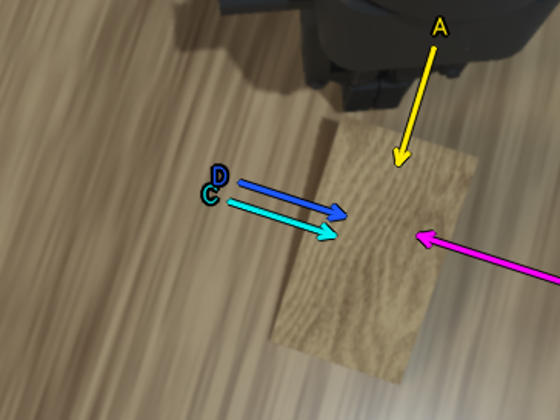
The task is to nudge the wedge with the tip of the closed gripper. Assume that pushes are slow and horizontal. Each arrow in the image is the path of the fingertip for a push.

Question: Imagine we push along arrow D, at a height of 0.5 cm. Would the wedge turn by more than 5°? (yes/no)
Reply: no
